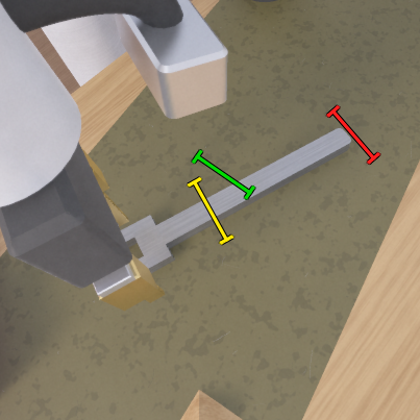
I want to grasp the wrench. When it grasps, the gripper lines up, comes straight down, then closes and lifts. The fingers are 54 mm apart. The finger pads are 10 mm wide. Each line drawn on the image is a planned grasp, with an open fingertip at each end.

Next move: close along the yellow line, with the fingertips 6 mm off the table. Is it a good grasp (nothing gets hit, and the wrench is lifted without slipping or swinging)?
Yes
